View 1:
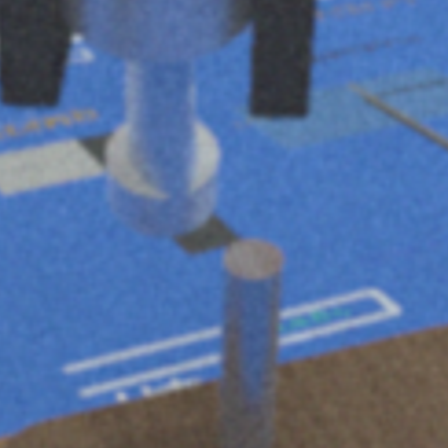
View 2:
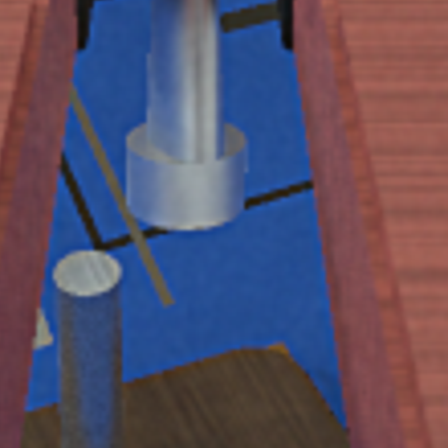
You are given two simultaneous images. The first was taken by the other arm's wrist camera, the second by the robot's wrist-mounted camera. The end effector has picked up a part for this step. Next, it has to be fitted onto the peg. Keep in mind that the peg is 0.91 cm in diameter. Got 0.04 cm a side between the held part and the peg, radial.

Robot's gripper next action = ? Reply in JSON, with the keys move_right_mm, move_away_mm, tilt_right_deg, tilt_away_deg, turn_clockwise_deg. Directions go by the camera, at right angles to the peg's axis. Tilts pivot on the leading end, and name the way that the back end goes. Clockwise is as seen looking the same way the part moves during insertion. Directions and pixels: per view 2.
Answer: {"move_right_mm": -13.6, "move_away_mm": 0.7, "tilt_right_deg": 0, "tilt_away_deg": -12, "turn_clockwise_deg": 0}
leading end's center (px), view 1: (162, 195)
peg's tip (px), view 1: (253, 258)
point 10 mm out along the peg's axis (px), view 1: (255, 206)
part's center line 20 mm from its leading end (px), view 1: (161, 101)
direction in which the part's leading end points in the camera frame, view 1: [-0.02, 0.65, 0.76]
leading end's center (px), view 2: (186, 204)
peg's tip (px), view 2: (87, 272)
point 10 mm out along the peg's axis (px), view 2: (85, 212)
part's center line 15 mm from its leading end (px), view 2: (185, 96)
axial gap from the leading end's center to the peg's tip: 11.3 mm
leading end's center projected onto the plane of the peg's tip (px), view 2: (186, 273)
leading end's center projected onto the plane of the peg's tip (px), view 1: (163, 254)
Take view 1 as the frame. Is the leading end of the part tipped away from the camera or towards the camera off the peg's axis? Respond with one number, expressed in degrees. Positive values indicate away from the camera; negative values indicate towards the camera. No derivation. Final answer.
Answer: 12
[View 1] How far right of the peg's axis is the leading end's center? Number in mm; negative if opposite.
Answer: -13.6
